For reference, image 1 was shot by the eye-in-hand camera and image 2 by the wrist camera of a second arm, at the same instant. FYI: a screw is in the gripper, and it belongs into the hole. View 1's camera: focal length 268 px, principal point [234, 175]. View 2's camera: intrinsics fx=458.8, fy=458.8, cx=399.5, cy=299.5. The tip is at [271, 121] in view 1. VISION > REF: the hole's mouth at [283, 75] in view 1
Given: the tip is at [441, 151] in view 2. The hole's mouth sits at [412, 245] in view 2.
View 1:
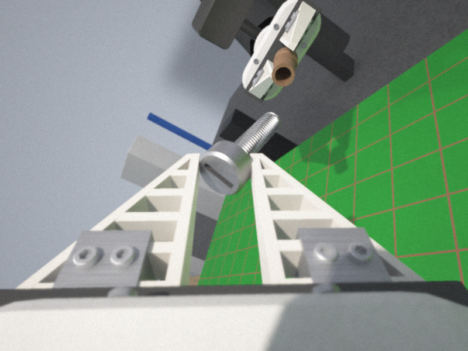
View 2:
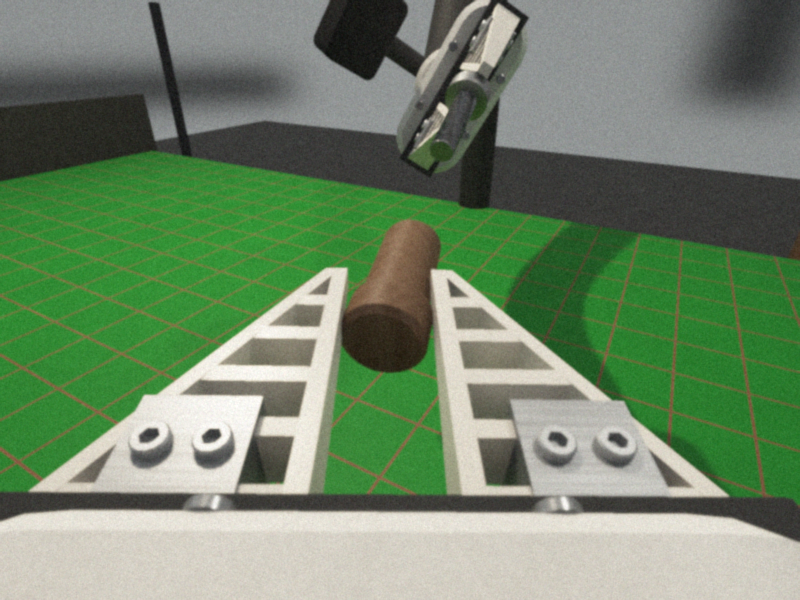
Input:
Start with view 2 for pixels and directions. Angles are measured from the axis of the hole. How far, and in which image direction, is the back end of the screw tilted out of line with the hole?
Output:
5° to the right
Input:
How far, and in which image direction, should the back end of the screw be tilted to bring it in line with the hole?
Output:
5° to the left
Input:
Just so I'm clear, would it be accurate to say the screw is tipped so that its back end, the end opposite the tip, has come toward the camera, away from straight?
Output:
Yes
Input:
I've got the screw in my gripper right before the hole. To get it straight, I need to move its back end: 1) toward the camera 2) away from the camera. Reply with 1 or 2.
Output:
2
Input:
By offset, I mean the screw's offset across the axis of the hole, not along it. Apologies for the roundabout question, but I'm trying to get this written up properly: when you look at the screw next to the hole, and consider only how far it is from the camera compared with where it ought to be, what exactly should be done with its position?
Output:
Move it farther from the camera
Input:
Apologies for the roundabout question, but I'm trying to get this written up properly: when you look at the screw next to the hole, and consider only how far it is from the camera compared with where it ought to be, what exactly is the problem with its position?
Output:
It's too close to the camera
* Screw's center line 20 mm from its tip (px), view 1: [252, 140]
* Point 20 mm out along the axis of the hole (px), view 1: [281, 85]
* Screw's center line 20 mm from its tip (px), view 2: [454, 124]
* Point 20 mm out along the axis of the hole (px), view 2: [422, 213]
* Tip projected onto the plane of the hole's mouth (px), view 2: [412, 241]
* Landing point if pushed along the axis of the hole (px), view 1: [281, 74]
